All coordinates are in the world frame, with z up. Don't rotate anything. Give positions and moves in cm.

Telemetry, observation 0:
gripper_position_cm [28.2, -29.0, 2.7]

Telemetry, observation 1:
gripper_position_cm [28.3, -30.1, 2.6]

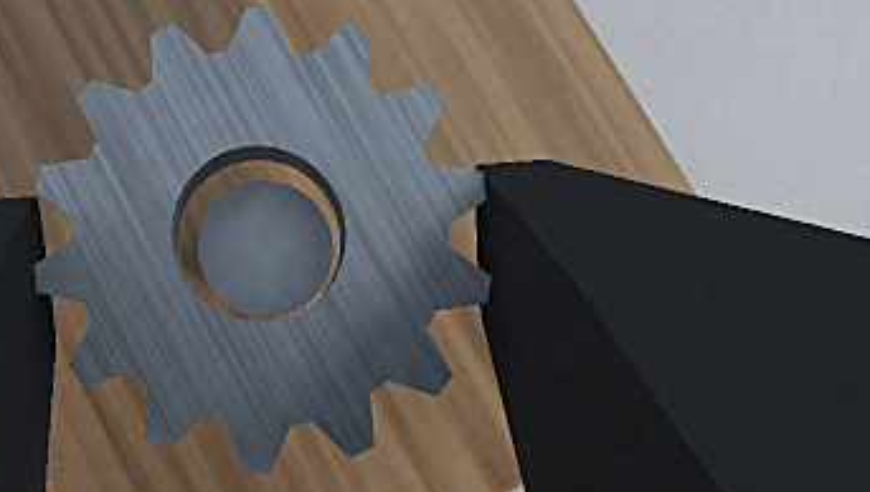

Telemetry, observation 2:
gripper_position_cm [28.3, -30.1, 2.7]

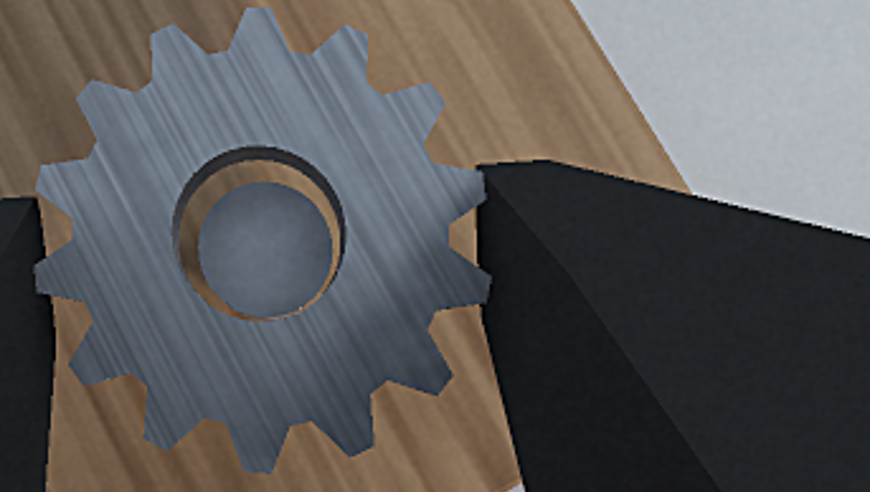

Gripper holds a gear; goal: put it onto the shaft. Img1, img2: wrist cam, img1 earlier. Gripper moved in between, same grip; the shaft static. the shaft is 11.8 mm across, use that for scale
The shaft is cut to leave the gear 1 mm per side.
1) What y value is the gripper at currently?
-30.1 cm
